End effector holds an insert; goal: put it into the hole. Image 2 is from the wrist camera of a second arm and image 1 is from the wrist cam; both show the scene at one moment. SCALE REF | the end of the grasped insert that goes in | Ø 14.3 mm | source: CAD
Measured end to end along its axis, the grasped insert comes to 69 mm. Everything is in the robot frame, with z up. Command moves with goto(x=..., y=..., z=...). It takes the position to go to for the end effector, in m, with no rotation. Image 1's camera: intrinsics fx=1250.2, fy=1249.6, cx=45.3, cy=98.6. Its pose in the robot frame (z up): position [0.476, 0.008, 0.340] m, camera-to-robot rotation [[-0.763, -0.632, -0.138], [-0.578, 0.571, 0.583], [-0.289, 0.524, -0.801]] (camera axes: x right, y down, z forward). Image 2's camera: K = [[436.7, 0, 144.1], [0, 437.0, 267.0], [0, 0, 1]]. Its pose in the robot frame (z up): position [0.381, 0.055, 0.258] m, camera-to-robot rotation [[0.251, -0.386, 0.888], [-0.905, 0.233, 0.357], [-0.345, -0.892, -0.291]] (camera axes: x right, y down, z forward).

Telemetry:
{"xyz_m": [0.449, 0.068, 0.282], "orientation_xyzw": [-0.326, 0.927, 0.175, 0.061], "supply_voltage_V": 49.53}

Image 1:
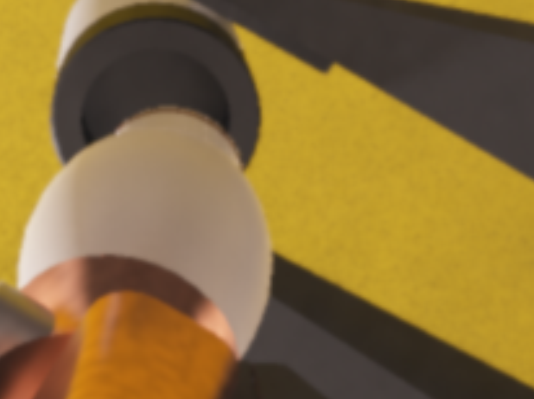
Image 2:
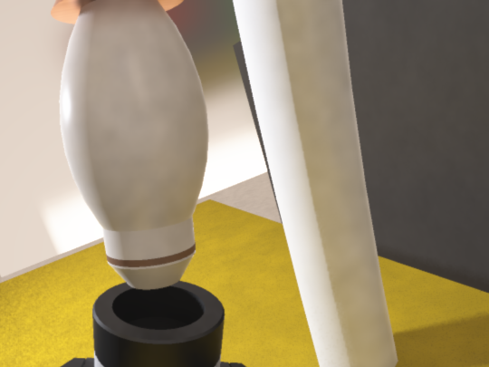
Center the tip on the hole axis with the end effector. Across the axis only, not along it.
goto(x=0.452, y=0.068, z=0.282)

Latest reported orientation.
[-0.326, 0.927, 0.175, 0.061]

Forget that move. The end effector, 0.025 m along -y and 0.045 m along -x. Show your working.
Now at [0.449, 0.068, 0.282]
Move by [-0.045, -0.025, 0.000]
x: 0.449 - 0.045 = 0.404
y: 0.068 - 0.025 = 0.043
z: 0.282 + 0.000 = 0.282
Answer: goto(x=0.404, y=0.043, z=0.282)
